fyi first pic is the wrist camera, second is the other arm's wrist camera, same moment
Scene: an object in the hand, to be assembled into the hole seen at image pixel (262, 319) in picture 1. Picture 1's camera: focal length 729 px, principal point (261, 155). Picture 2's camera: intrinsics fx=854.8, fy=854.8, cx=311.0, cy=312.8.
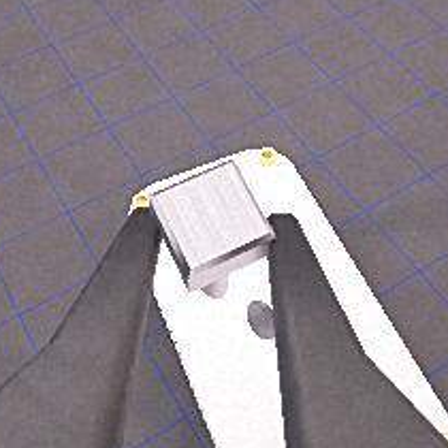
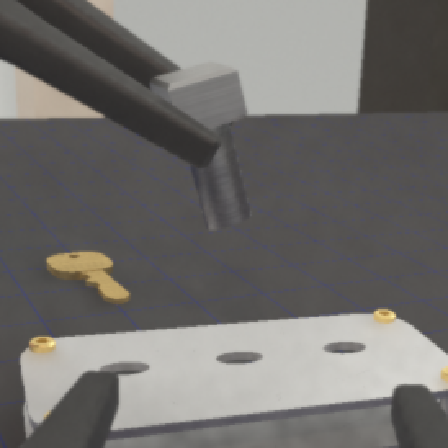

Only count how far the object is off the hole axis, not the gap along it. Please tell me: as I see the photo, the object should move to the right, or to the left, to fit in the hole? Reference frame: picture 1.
To the right
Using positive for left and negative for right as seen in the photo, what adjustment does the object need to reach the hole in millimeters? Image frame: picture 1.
-10.6 mm
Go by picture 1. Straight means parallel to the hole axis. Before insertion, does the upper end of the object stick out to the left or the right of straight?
right
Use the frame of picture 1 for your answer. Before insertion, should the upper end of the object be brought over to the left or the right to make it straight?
left
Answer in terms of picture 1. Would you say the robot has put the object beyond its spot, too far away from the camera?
No
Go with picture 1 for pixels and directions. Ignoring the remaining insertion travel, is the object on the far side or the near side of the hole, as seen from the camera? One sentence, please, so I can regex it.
It is on the near side.
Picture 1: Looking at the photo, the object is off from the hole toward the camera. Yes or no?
Yes
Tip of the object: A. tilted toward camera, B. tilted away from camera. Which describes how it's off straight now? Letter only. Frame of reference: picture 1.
B
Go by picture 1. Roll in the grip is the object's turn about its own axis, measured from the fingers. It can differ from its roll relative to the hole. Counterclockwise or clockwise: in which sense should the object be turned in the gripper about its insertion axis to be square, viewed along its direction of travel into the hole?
Clockwise
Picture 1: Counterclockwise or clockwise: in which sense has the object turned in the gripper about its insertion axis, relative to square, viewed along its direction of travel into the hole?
Counterclockwise
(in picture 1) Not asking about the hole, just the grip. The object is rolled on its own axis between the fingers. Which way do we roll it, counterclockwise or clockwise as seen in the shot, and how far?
Clockwise, 28°
